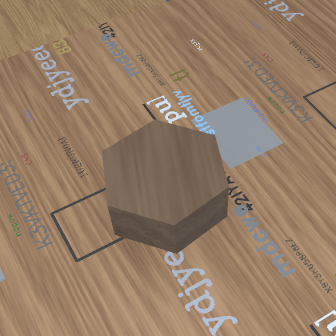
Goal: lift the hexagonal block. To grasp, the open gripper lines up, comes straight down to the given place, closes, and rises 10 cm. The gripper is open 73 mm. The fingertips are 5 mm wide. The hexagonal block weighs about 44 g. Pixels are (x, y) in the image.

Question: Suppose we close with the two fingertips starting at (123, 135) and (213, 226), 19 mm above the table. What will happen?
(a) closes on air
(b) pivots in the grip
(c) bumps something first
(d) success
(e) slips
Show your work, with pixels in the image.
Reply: Way in: clear.
The fingers overlap it by 7 mm from their tips.
Width at the pads: 56 mm
Once gripped, the pads press on it head-on.
Weight: about 44 g
Center of mass: (165, 184), 1 mm horizontally from the middle of where it's gripped
The pads can hold that.
Answer: d
